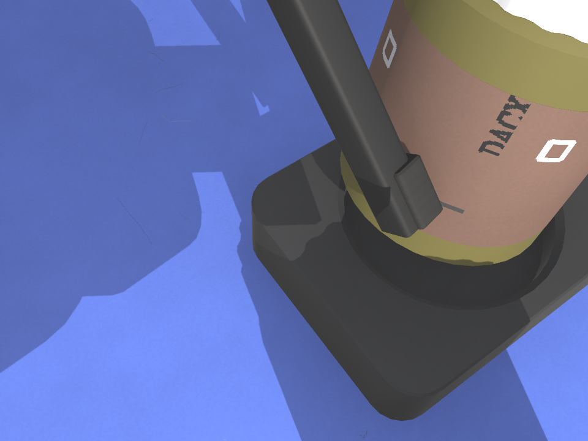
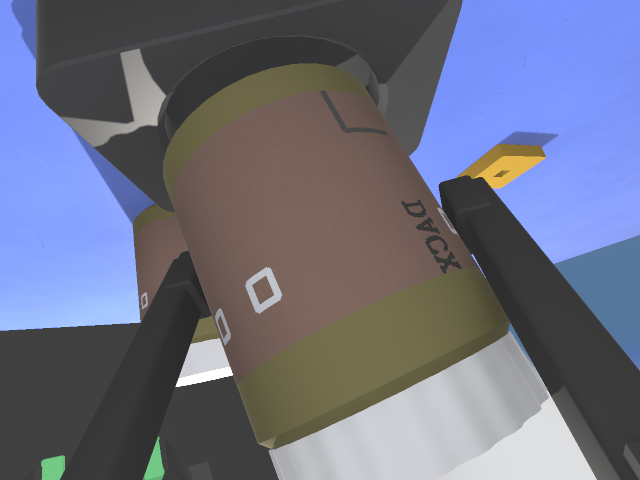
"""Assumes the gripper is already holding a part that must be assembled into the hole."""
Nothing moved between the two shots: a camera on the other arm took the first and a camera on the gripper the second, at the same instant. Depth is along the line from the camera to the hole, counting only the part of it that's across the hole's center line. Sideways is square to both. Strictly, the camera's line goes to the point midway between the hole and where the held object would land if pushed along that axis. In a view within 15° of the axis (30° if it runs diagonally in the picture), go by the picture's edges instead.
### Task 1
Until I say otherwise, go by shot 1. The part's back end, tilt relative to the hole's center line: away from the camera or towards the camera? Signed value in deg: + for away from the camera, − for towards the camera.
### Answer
11

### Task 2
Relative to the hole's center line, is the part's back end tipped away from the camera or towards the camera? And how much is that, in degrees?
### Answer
away, 11°

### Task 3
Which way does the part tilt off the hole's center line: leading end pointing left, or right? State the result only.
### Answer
left

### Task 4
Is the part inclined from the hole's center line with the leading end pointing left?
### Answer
yes

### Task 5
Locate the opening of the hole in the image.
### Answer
(451, 204)

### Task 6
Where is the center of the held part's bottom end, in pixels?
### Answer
(440, 182)

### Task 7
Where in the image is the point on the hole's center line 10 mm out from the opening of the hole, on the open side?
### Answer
(460, 185)

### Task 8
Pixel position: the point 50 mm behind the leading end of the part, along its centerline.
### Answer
(523, 31)

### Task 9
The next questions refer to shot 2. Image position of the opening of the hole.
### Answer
(278, 129)

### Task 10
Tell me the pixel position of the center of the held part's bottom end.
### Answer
(271, 148)

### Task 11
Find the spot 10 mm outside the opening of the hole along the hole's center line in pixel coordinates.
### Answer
(285, 159)

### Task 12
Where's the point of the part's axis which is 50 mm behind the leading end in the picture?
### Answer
(353, 317)

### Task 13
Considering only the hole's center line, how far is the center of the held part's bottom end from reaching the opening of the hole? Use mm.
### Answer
8.3 mm

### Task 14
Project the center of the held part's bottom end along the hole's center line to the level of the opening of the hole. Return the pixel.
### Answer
(265, 122)

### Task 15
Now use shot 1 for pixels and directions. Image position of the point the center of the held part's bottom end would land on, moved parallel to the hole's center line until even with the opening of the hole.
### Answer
(433, 198)

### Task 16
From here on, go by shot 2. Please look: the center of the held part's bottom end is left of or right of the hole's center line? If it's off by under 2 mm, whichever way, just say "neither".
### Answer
left

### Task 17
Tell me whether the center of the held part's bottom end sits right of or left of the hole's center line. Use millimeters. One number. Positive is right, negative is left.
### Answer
-3.1
